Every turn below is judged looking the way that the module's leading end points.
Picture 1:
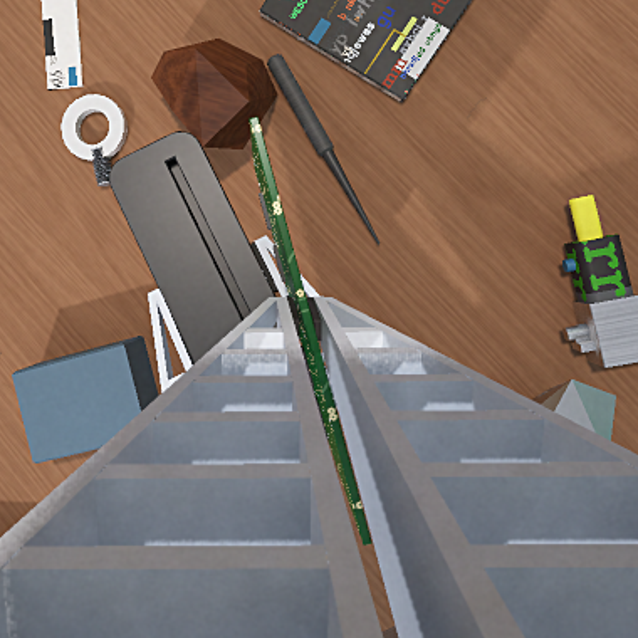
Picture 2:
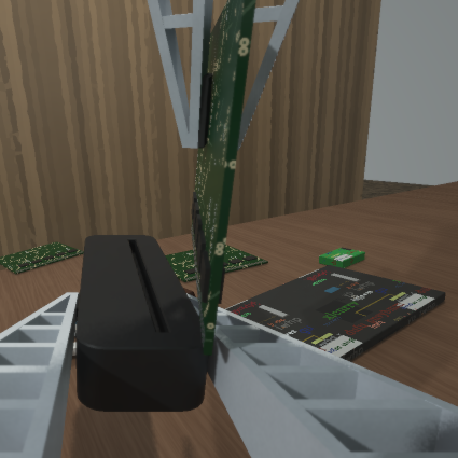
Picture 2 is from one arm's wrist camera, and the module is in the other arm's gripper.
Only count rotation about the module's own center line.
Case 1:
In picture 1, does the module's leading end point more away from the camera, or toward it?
Away
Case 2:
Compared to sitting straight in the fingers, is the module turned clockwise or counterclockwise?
Counterclockwise
